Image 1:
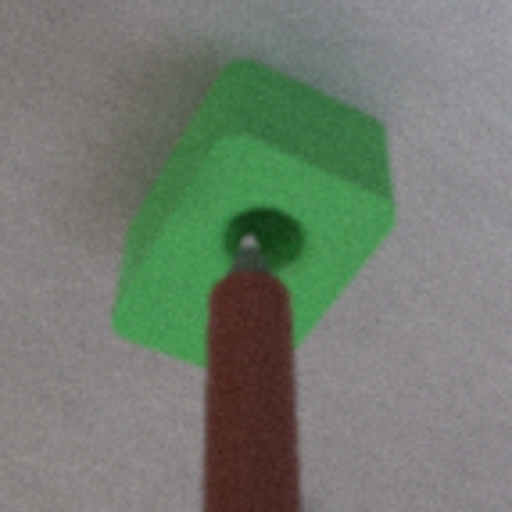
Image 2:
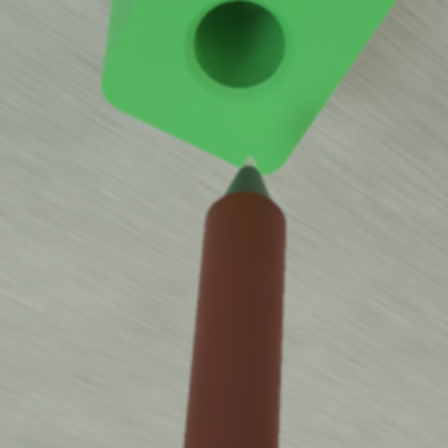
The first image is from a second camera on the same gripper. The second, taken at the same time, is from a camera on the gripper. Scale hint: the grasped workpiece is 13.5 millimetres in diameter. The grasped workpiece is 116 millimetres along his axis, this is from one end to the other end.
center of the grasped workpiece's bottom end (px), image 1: (249, 239)
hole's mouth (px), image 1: (263, 245)
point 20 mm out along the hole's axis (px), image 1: (260, 315)
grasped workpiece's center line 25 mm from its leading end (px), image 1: (250, 336)
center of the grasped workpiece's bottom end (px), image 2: (249, 159)
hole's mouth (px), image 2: (239, 51)
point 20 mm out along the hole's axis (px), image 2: (238, 126)
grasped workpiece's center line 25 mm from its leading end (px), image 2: (243, 261)
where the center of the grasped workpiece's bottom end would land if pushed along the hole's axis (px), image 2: (250, 112)
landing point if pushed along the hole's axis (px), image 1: (251, 196)

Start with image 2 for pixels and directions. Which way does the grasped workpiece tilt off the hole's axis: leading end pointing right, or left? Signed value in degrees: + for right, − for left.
2.0

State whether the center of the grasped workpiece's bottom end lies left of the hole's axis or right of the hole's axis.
right

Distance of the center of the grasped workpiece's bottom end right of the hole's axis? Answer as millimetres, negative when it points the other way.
2

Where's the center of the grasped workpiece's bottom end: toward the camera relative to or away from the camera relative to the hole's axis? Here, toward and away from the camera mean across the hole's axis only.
away

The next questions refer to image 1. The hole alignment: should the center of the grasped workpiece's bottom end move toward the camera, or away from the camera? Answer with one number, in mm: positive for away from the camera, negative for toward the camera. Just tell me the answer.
11

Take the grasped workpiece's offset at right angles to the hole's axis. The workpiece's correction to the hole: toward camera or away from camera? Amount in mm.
Away from camera, 11 mm.
